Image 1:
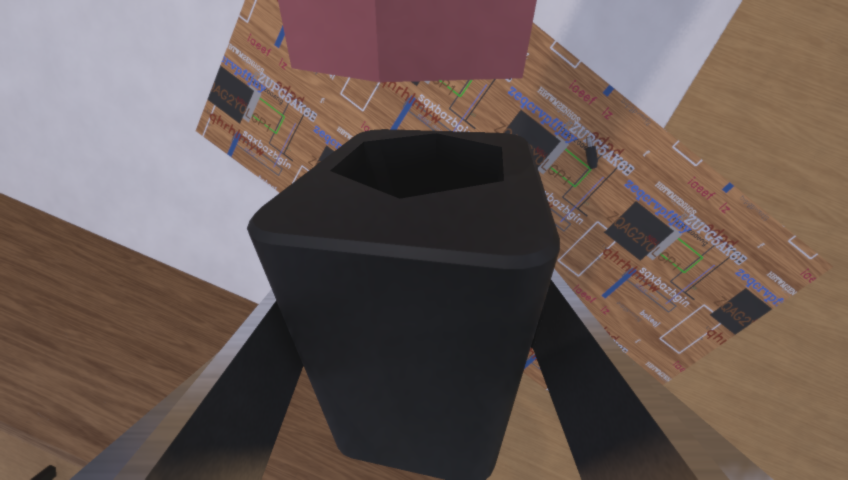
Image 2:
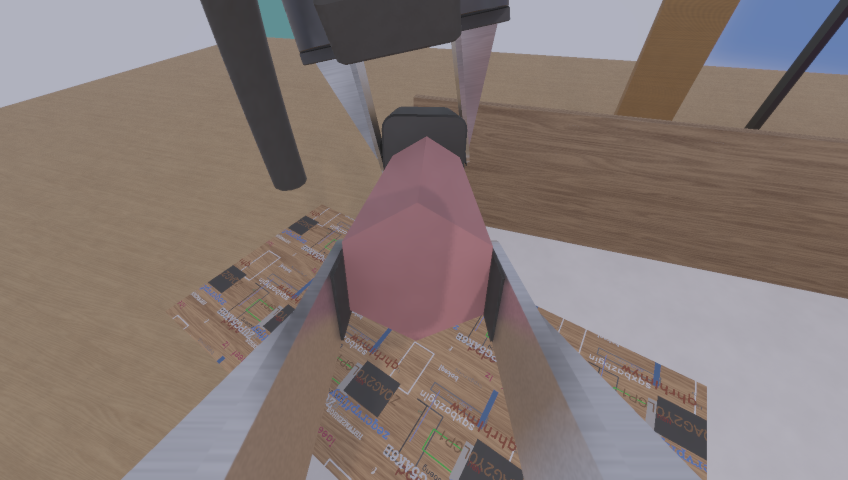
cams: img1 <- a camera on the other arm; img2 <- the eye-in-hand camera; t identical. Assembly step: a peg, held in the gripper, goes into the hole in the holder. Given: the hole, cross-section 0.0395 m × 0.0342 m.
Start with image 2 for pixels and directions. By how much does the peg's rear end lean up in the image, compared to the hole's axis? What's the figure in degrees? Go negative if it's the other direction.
0

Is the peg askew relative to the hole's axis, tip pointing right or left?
right

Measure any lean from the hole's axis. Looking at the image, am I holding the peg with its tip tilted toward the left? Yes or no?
No

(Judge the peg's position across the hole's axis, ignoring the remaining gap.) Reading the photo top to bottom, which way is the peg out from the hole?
Toward the top

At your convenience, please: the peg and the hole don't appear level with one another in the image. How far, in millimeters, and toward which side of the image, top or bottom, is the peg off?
Toward the top, 6 mm

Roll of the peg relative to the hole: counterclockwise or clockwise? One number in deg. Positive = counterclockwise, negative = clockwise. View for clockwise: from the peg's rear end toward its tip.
0
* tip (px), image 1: (414, 66)
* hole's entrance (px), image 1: (422, 158)
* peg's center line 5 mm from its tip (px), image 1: (414, 30)
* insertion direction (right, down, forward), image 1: [0.02, 0.82, 0.57]
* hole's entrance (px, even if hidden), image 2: (425, 177)
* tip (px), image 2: (425, 175)
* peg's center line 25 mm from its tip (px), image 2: (424, 190)
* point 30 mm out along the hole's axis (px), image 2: (426, 193)
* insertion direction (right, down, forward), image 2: [0.00, -0.45, 0.89]
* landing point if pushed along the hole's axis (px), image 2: (425, 167)
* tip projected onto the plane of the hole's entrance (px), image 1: (417, 167)

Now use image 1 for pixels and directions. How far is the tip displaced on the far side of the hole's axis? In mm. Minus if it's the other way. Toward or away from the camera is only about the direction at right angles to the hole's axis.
-5

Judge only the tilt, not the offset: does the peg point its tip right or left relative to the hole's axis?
left

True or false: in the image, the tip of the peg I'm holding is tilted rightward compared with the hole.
False
